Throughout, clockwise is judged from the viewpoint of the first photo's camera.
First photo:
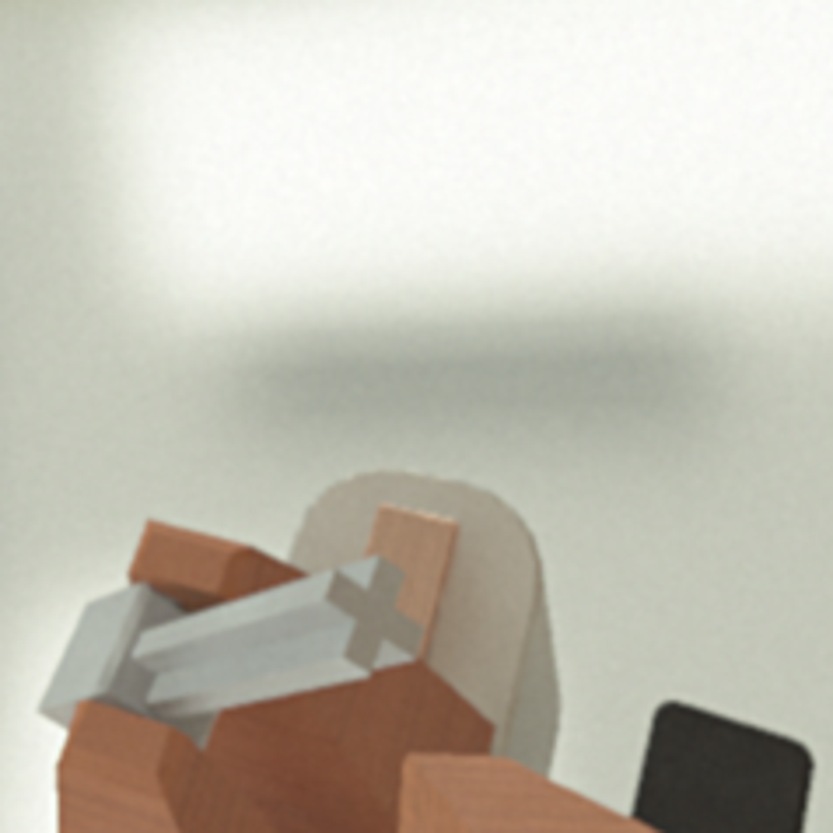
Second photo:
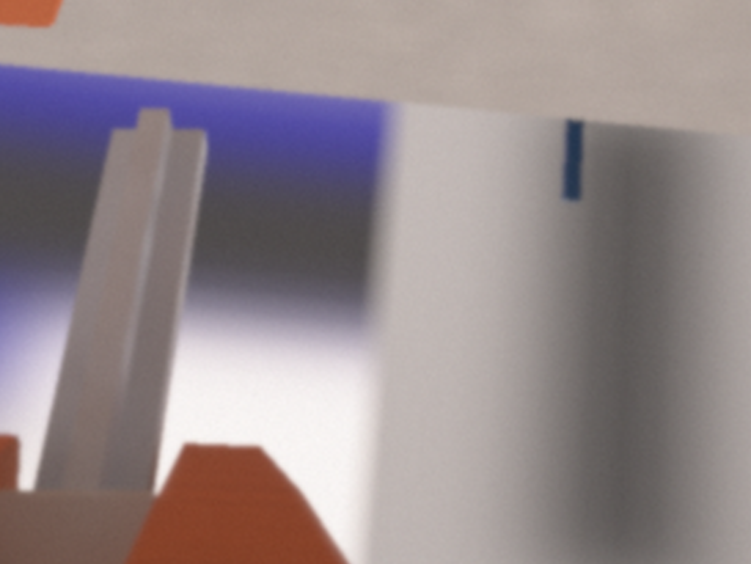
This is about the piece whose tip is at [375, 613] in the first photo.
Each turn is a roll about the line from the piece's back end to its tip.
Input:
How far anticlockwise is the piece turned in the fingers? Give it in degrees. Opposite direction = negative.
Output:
-4

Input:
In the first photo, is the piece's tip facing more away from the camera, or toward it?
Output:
toward
